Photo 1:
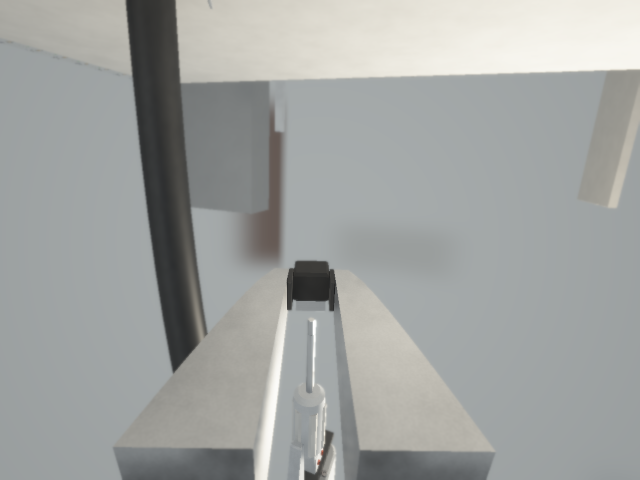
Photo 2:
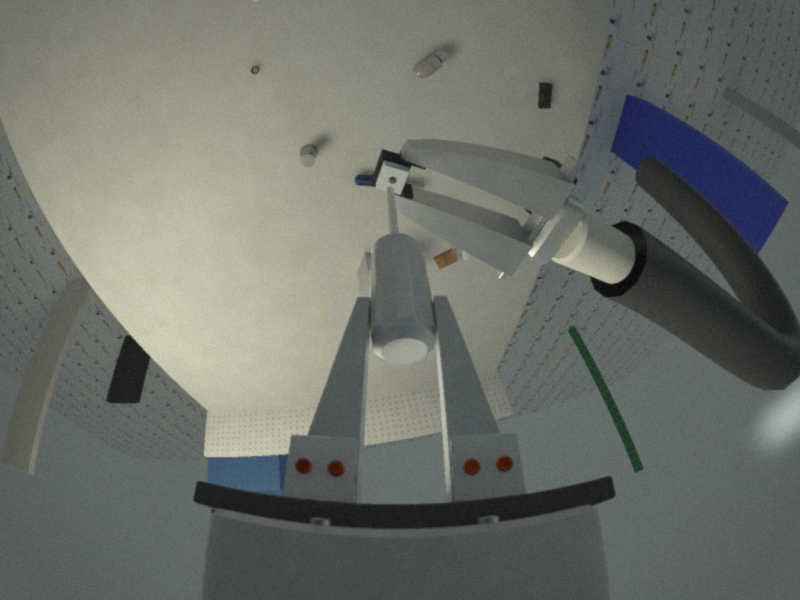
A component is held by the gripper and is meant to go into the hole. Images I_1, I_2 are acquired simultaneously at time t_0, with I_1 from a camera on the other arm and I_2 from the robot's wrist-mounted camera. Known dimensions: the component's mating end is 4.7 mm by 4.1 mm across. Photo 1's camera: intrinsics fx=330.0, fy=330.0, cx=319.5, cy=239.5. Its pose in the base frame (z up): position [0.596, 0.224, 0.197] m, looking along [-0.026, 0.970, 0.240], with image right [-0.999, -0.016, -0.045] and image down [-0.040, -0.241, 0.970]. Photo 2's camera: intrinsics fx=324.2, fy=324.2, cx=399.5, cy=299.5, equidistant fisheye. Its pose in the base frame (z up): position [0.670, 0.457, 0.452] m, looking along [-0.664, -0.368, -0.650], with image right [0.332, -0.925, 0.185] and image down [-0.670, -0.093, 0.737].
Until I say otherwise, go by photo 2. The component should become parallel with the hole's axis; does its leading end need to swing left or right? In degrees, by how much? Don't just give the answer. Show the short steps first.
Leading end at [389, 189]
50 mm back along its center line: [394, 241]
If it were straight, that would be at [394, 241]
The difference has a component of 0.0 px right
At about 2.27 px/mm, that's 0.0 / 2.27 = 0.0 mm
Its back end leans asin(0.0 / 50) = 0° that way
=> 0°
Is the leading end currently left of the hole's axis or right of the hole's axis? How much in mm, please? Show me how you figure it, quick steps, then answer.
Leading end at [389, 189], hole at [392, 180]
Gap along the axis ≈ 11.9 mm
Pushed straight in, it lands at [389, 180]
Its miss has a component of 3.6 px left
Scale that way ≈ 1.69 px/mm
Offset = 3.6 / 1.69 = 2.1 mm
=> left, 2.1 mm
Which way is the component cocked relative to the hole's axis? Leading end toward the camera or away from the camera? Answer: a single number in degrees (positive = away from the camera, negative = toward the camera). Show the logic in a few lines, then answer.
Leading end at [389, 189]
50 mm back along its center line: [394, 241]
If it were straight, that would be at [394, 241]
The difference has a component of 0.0 px toward the camera
At about 1.81 px/mm, that's 0.0 / 1.81 = 0.0 mm
Its back end leans asin(0.0 / 50) = 0° that way
=> 0
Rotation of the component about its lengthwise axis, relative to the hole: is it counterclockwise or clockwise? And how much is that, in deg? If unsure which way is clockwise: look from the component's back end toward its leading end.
Unclear from this view: somewhere between 8° clockwise and 23° counterclockwise. A closer look or another angle would help.
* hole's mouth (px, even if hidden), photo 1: [310, 303]
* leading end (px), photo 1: [311, 319]
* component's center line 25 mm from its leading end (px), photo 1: [310, 353]
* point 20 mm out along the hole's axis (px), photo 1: [309, 332]
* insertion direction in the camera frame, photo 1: [0.03, -0.93, -0.36]
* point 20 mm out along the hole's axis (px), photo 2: [394, 195]
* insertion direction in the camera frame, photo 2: [-0.07, -0.73, 0.68]
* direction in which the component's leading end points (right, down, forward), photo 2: [-0.07, -0.73, 0.68]
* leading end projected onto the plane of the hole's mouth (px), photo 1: [312, 302]
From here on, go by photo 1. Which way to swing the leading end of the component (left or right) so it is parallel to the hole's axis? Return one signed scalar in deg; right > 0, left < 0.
0
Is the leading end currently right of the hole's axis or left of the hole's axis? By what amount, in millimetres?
right, 0.8 mm
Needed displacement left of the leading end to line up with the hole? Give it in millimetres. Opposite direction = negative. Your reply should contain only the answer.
+0.8
